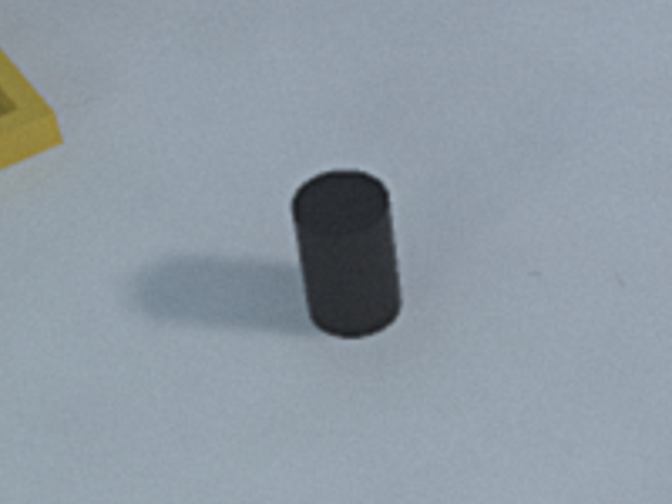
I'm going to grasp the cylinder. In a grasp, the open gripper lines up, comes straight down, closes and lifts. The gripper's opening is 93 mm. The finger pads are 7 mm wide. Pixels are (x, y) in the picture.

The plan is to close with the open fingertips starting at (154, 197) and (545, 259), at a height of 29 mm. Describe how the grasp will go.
It's held firmly, and lifts cleanly.
